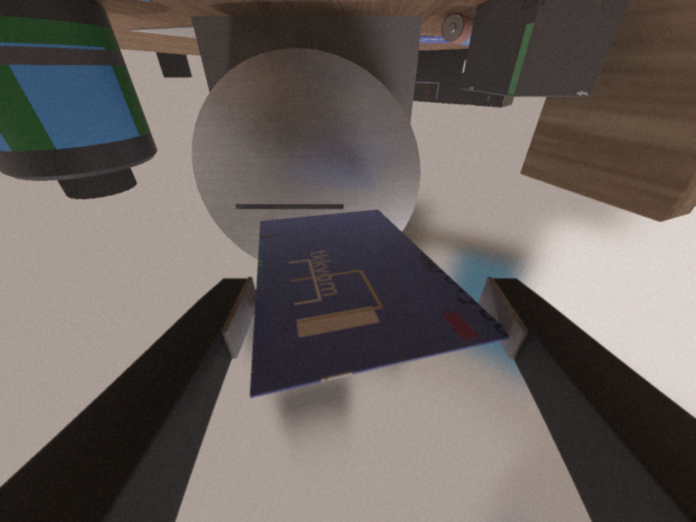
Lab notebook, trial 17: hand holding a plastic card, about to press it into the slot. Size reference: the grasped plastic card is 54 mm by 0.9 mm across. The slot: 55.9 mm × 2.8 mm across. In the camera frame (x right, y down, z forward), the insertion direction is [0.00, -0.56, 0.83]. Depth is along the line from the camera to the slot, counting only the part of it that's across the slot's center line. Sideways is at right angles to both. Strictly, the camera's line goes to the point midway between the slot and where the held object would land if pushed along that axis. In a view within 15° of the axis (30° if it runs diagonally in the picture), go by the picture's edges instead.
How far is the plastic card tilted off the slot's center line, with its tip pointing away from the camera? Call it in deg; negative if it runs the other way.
10

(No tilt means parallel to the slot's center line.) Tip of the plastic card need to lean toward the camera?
Yes

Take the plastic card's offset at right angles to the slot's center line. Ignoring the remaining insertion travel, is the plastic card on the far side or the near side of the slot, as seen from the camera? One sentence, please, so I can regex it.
It is on the near side.

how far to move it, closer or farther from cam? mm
farther, 10 mm

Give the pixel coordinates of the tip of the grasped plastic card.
[321, 215]

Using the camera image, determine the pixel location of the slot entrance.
[289, 206]

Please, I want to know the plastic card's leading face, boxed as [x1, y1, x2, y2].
[263, 209, 375, 222]

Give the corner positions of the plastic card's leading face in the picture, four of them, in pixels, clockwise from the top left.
[263, 220], [375, 209], [375, 211], [263, 222]

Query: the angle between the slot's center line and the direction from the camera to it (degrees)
26°

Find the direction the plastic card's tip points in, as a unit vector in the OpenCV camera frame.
[-0.25, -0.46, 0.85]

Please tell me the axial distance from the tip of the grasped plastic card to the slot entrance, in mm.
18 mm

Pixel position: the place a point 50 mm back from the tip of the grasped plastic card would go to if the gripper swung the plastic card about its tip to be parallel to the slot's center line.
[308, 286]

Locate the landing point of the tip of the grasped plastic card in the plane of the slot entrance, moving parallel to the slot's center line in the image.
[324, 199]

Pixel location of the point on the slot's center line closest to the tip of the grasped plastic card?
[282, 222]
